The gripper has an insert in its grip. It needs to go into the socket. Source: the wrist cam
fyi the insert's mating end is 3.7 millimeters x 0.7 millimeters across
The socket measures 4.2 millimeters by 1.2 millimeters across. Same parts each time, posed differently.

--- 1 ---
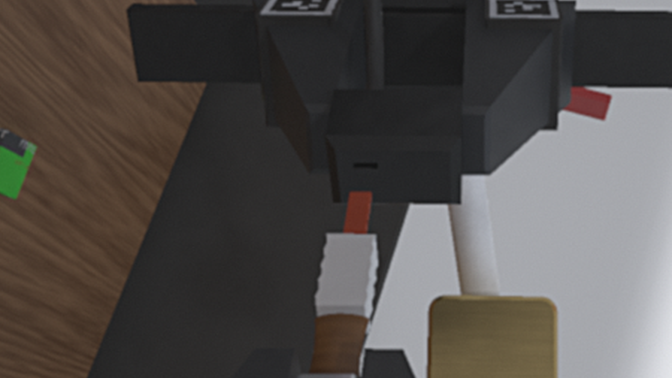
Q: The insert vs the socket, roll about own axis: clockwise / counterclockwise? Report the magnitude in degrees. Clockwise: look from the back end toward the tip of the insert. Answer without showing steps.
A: 0°
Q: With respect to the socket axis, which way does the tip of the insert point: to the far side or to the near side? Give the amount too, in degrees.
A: 0°
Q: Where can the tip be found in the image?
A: (360, 193)
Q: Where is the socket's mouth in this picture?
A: (364, 166)
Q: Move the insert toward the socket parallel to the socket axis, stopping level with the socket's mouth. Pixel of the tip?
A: (364, 166)

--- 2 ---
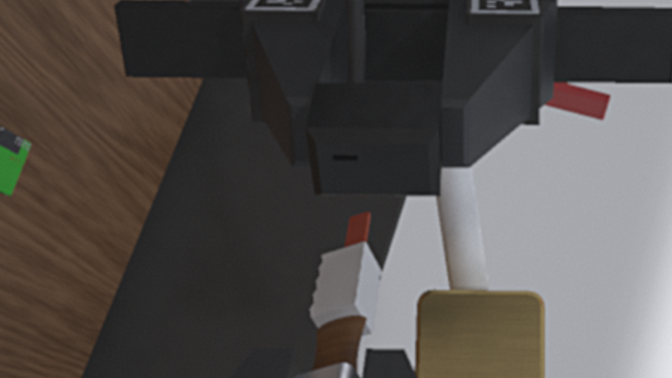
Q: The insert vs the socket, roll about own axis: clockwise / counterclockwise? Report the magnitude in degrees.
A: 21° counterclockwise
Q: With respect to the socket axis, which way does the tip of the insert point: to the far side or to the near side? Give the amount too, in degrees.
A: 7° to the far side
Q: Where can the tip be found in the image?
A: (360, 215)
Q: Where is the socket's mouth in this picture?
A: (344, 158)
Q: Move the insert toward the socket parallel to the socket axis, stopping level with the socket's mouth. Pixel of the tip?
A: (366, 175)

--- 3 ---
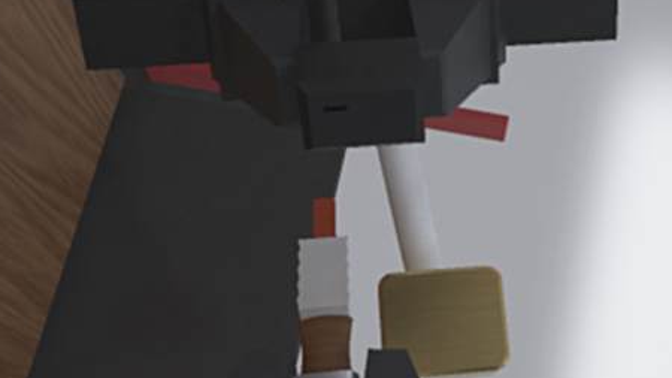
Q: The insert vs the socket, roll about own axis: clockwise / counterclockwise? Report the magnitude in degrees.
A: 0°
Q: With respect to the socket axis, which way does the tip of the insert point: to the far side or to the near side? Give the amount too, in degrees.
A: 0°
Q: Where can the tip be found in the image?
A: (324, 200)
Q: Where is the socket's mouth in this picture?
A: (335, 109)
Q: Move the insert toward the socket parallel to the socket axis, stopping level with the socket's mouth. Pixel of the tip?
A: (324, 121)

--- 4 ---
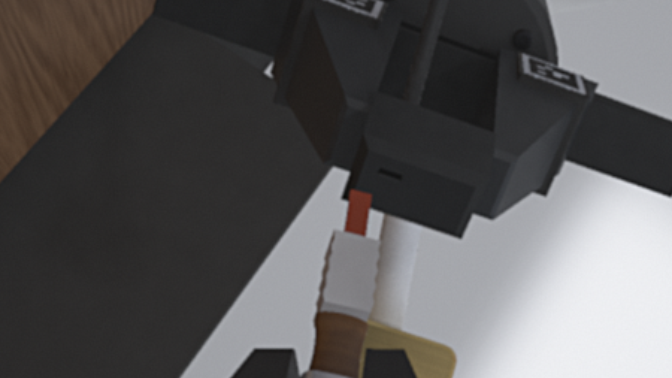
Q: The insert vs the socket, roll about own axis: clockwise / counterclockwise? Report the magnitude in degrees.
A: 0°
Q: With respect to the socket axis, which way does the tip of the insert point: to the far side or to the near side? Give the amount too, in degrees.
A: 2° to the near side
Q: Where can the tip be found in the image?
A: (360, 193)
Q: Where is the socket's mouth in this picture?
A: (389, 174)
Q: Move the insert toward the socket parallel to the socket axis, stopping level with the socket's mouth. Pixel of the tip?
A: (368, 167)

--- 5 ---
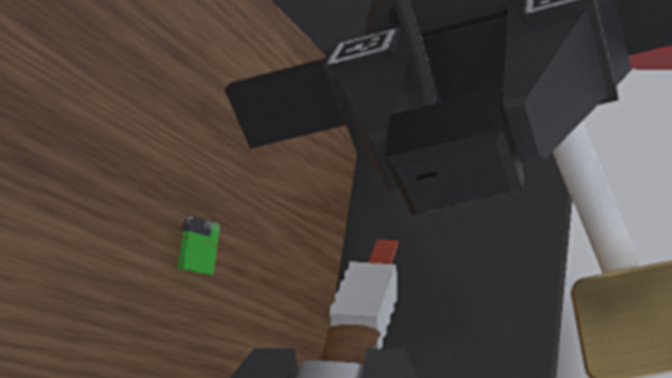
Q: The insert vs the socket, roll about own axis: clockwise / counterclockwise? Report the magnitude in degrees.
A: 17° clockwise
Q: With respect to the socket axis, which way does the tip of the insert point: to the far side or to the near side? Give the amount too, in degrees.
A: 15° to the far side
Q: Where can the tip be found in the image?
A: (387, 241)
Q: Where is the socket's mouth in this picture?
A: (426, 176)
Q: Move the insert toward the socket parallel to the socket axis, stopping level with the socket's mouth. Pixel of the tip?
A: (396, 165)

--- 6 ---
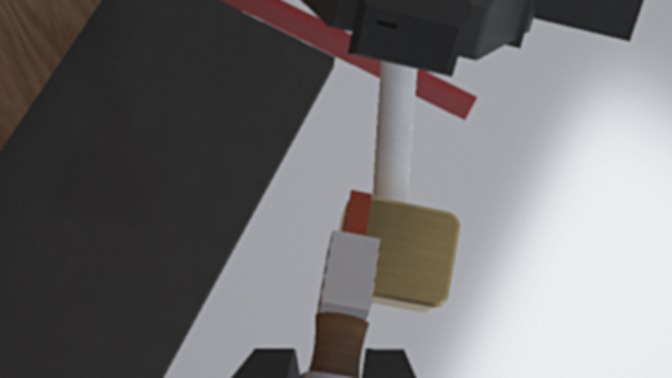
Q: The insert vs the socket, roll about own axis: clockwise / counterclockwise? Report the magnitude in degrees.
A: 0°
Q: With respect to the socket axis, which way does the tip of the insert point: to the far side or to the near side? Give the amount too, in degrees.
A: 0°
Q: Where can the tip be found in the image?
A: (361, 192)
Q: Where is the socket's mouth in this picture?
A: (386, 25)
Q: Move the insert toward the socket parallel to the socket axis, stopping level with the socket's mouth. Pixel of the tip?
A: (386, 24)

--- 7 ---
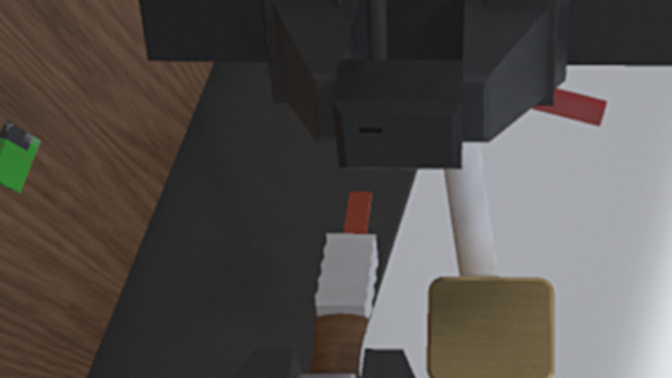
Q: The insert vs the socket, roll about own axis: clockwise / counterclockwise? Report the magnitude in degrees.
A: 0°
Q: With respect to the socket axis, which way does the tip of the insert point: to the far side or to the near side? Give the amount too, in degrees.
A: 1° to the near side
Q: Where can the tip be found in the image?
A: (360, 193)
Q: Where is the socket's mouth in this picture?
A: (370, 131)
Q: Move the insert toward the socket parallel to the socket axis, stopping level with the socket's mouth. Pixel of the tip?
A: (369, 130)
